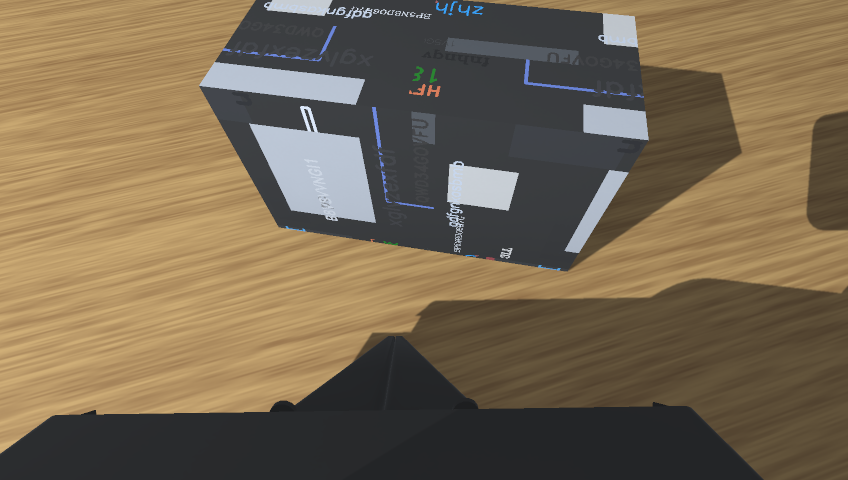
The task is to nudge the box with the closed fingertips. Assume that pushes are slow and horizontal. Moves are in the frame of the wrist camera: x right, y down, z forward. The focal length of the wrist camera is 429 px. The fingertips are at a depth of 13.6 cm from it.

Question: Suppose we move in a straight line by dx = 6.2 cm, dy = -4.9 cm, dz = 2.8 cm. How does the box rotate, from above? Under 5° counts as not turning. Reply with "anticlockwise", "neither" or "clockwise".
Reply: anticlockwise
